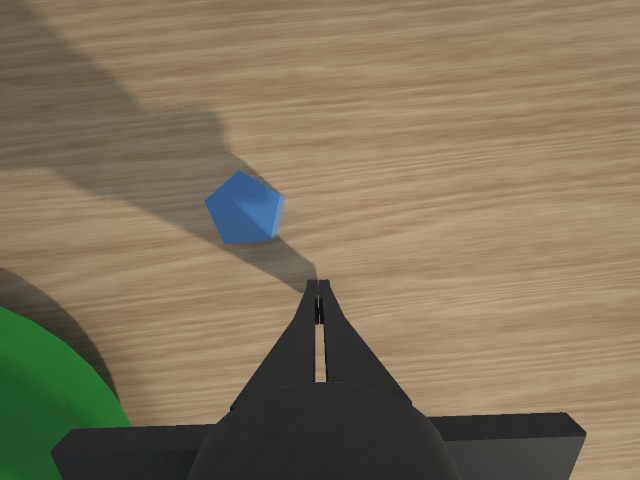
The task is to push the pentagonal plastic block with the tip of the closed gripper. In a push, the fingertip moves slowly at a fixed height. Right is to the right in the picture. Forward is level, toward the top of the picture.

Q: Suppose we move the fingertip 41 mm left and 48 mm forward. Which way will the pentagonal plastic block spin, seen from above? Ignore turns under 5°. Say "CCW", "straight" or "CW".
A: straight

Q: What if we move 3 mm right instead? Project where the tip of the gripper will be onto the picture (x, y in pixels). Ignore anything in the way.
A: (322, 291)

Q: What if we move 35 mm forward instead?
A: (318, 237)
